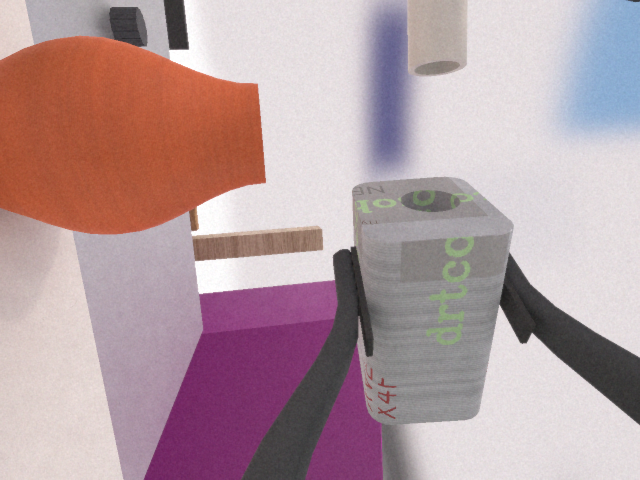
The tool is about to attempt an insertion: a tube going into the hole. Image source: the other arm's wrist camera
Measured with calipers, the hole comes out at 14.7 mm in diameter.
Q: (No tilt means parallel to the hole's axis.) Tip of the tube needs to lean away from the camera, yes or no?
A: Yes
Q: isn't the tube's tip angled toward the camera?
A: yes
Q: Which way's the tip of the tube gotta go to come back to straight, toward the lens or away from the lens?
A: Away
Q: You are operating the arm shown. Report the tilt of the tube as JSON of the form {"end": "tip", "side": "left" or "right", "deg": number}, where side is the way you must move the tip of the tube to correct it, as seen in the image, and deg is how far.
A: {"end": "tip", "side": "left", "deg": 3.7}
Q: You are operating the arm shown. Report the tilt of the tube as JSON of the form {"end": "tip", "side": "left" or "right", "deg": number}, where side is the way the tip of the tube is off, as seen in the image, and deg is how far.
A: {"end": "tip", "side": "right", "deg": 3.7}
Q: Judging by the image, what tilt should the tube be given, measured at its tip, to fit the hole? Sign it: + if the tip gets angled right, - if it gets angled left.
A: -3.7°
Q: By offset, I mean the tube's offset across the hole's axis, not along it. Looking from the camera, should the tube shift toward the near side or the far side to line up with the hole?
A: Near side
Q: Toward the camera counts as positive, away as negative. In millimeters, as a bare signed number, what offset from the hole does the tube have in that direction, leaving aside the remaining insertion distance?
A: -1.9
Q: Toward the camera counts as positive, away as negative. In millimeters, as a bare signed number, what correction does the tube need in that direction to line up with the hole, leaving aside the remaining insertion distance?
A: 1.9
